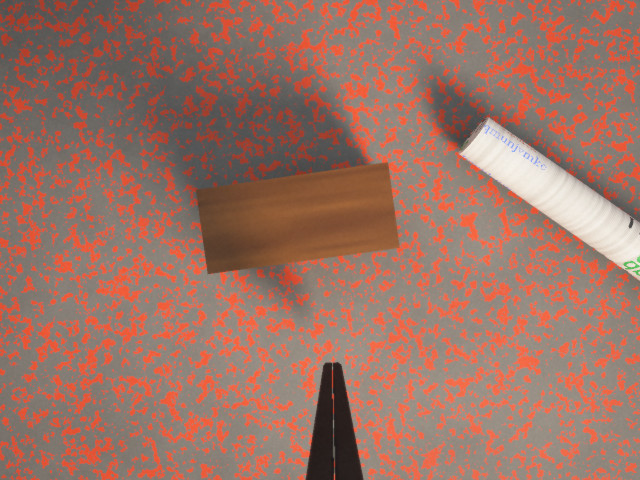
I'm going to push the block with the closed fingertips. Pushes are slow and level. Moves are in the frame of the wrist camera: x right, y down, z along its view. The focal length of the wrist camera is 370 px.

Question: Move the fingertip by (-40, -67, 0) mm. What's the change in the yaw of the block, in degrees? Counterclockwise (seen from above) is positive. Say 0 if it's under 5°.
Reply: -44

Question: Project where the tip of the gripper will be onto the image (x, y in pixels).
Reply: (224, 182)

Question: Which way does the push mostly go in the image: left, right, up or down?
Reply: up

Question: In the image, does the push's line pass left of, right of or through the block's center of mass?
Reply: Left of it
